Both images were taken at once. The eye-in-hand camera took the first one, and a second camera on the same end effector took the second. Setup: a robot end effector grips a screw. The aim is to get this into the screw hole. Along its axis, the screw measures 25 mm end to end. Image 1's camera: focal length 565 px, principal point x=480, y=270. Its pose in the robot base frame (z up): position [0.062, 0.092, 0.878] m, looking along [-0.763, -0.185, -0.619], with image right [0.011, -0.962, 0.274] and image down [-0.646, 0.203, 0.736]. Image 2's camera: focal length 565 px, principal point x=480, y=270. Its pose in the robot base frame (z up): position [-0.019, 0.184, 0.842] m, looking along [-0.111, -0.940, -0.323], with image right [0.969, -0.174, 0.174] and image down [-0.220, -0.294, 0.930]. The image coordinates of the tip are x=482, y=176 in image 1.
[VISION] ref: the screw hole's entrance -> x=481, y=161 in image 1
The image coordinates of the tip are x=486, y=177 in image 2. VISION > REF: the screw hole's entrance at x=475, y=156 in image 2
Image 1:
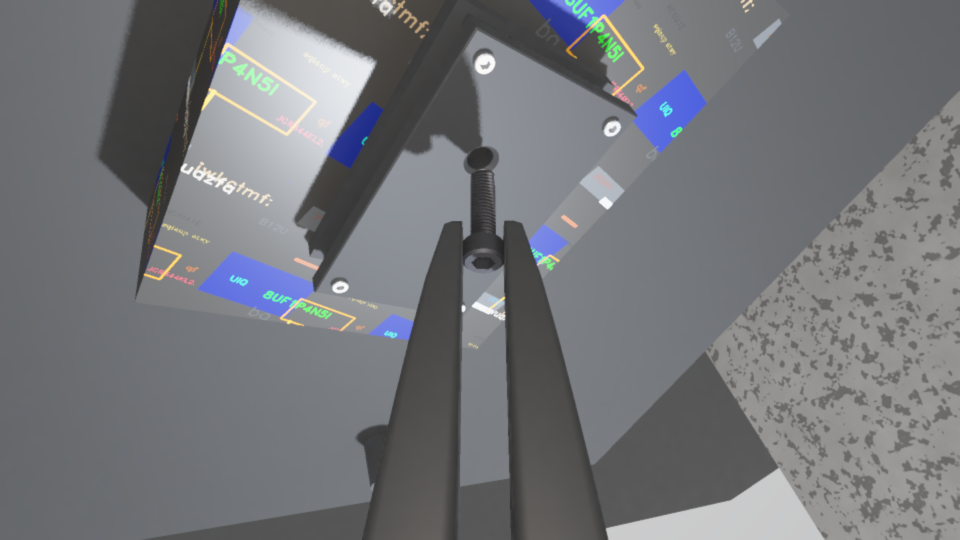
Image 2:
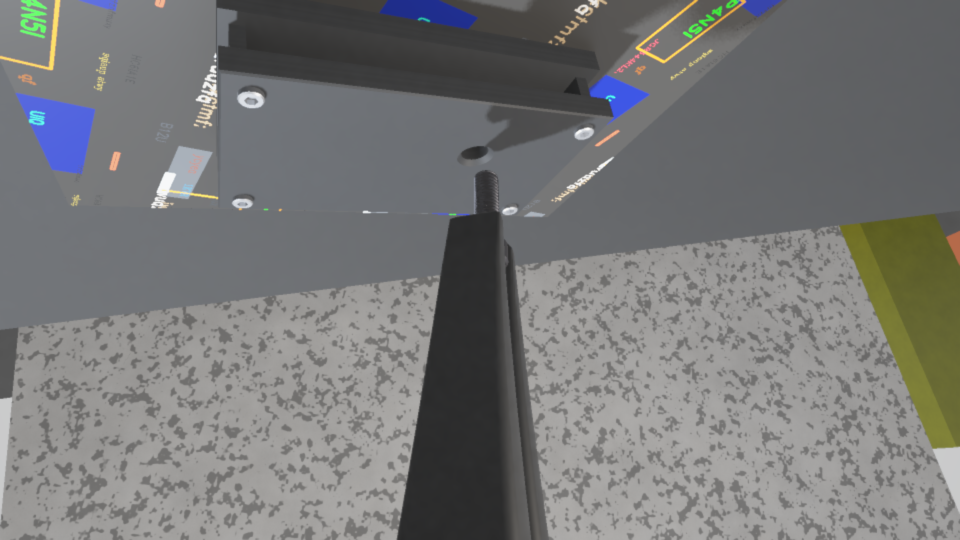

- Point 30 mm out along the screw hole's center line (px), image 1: x=519, y=245
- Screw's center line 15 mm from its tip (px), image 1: x=483, y=225
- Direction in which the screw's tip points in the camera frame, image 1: [0.00, -0.84, 0.55]
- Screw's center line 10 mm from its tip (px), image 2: x=486, y=210
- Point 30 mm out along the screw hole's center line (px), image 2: x=497, y=267
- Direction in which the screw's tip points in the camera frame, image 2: [0.00, -0.84, 0.55]
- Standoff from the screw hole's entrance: 7 mm
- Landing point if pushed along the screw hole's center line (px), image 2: x=480, y=151
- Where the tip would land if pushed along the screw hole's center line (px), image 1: x=474, y=157
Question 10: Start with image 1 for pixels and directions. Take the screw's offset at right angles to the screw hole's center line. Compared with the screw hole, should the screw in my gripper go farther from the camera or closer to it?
It should go farther from the camera.
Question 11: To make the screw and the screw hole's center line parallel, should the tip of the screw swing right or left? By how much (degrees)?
17 degrees left
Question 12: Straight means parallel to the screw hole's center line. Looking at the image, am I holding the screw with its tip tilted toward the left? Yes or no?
No
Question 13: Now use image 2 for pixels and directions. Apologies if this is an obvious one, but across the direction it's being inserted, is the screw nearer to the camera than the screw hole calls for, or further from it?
nearer
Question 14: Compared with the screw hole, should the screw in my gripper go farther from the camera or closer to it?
It should go farther from the camera.
